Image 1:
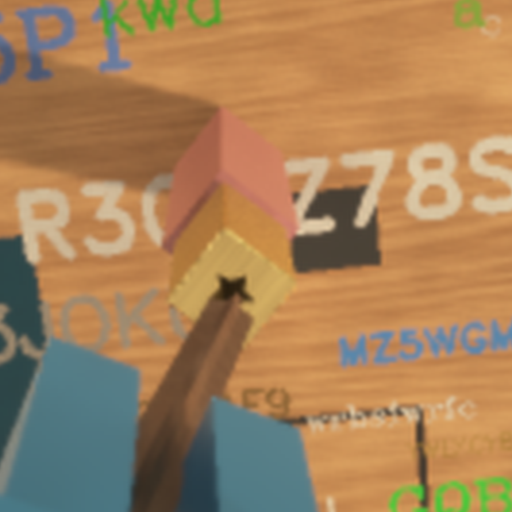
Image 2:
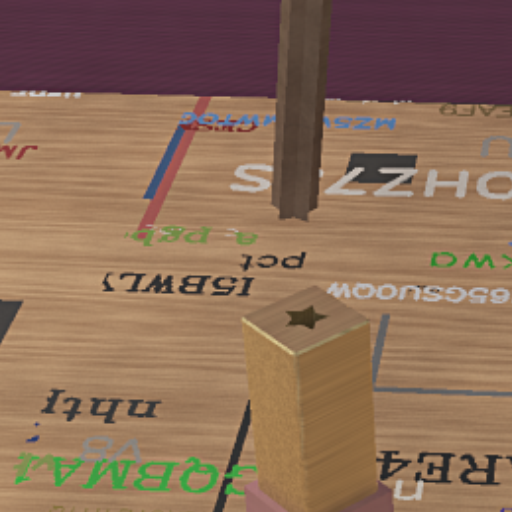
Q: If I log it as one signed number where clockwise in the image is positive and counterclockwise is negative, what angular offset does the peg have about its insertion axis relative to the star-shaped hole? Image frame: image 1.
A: -15°

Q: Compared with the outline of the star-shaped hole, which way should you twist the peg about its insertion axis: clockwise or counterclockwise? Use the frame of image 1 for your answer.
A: Twist it clockwise.

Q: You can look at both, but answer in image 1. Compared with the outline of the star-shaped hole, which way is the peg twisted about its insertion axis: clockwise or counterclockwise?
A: It's twisted counterclockwise.

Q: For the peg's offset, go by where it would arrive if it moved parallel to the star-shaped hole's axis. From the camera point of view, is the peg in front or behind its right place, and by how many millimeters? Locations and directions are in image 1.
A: In front, 4 mm

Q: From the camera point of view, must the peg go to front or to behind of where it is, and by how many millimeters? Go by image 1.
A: To behind, 4 mm

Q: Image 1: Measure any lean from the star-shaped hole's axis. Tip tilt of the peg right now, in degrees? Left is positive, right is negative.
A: -8°

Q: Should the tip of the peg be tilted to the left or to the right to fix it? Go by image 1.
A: The tip should be tilted to the left.

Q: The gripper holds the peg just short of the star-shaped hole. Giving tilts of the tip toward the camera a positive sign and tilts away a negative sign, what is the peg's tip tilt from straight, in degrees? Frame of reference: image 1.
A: -3°

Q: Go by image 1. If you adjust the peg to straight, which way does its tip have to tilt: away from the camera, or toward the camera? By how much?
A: Toward the camera, 3 degrees

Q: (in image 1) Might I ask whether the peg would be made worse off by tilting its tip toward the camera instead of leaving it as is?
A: No
